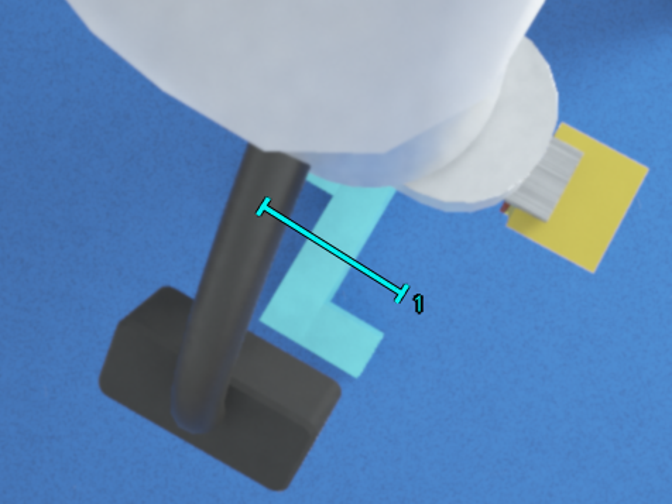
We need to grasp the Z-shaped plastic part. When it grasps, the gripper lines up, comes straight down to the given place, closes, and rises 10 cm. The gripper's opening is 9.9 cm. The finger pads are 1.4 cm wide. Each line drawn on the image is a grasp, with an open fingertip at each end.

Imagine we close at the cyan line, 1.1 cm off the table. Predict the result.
It's held firmly, and lifts cleanly.
